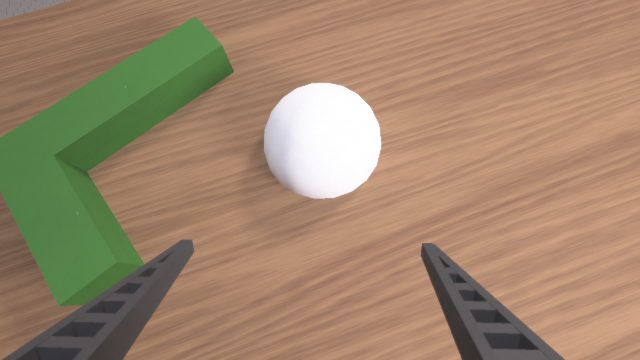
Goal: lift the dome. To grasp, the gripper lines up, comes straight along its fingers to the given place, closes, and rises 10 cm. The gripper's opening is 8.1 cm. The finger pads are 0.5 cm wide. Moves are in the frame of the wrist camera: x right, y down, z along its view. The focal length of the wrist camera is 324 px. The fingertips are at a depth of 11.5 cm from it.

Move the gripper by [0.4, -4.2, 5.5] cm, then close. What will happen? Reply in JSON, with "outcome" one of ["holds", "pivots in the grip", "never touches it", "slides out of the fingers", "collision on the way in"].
{"outcome": "slides out of the fingers"}

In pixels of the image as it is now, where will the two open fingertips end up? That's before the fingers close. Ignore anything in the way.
[240, 145] and [394, 145]

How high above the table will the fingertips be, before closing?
2.1 cm

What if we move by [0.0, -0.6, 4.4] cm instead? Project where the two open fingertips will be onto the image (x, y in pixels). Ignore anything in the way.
[228, 216] and [392, 217]

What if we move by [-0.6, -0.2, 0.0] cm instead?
[177, 240] and [405, 243]

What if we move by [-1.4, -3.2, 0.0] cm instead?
[155, 155] and [382, 156]

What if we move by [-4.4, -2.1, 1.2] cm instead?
[94, 187] and [297, 189]
